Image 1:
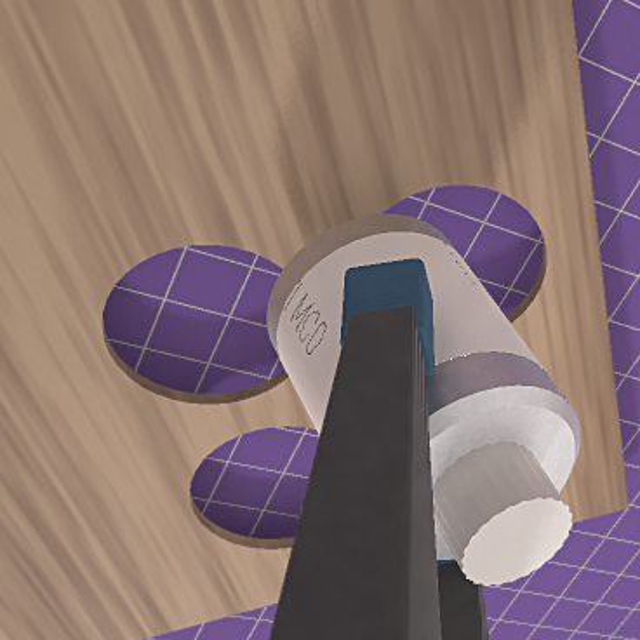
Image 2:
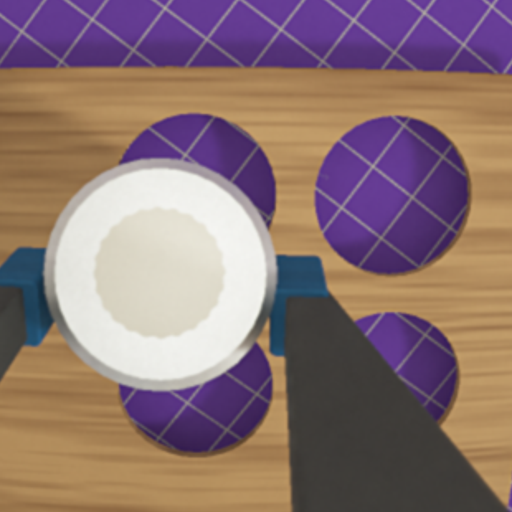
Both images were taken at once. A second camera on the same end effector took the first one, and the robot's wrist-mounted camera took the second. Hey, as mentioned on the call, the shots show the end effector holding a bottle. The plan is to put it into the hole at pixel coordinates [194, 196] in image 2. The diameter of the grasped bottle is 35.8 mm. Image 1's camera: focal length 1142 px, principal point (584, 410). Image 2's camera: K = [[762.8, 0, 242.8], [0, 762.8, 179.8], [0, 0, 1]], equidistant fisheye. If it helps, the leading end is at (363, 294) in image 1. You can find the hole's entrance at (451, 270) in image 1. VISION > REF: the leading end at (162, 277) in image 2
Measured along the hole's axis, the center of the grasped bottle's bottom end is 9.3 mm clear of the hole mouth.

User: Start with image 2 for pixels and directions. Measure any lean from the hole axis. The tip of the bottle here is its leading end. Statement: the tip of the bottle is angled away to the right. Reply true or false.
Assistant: false
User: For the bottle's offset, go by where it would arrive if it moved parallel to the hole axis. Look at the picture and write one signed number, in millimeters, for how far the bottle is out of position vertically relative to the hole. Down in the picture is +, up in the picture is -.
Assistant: +16.5 mm
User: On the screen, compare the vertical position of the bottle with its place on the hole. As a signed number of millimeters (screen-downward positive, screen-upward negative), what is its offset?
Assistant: +16.5 mm
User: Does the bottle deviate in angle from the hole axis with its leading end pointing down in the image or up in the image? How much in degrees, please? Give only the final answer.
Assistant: Down, 13°
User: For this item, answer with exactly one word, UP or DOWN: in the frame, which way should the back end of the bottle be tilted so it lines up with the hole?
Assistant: DOWN
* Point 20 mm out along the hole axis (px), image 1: (471, 336)
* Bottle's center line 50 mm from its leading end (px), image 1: (483, 487)
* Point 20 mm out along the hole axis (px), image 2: (189, 208)
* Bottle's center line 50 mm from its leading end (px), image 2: (160, 274)
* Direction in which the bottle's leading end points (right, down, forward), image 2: [-0.10, 0.14, 0.99]
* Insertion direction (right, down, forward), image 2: [-0.02, -0.10, 1.00]
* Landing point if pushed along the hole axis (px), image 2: (165, 268)
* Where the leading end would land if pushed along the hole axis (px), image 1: (357, 264)
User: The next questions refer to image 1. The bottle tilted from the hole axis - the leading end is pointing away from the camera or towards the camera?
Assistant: Towards
